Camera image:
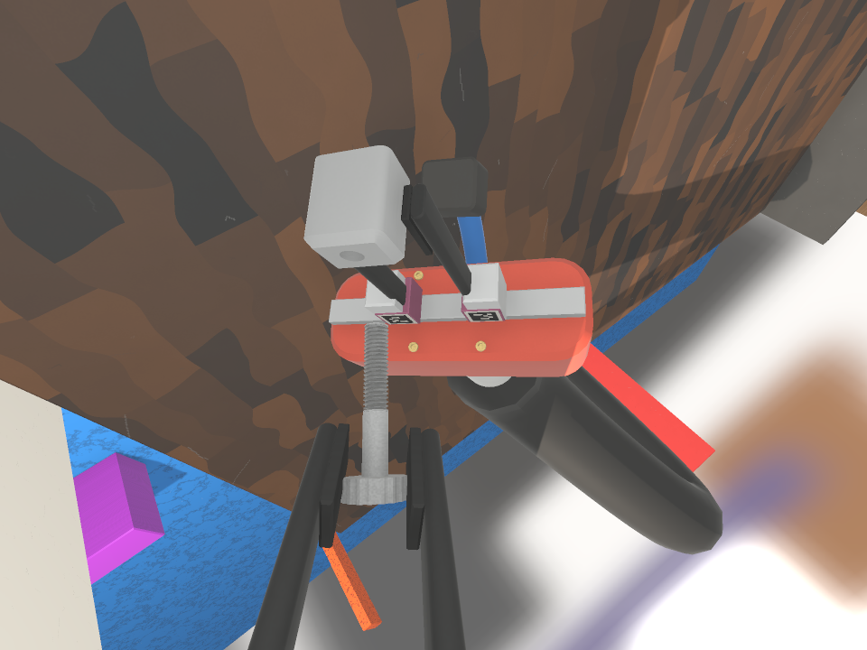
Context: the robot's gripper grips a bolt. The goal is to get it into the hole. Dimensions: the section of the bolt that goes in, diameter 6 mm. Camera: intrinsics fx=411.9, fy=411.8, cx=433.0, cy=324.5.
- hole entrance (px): [352, 256]
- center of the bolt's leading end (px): [376, 325]
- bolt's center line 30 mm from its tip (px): [375, 454]
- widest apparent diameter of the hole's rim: 25 px
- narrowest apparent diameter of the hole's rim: 10 px
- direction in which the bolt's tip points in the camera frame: [-0.03, -0.96, 0.29]
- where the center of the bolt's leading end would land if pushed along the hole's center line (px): [383, 246]
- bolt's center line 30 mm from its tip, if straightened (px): [365, 454]
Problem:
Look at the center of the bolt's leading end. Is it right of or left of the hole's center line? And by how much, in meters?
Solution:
right, 0.0080 m
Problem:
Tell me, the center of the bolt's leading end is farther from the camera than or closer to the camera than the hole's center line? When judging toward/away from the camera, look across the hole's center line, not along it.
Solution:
closer
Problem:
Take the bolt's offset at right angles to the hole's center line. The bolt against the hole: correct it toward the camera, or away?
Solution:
away
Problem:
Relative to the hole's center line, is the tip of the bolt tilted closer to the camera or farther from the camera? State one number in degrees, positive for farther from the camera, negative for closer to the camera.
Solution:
3
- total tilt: 5°
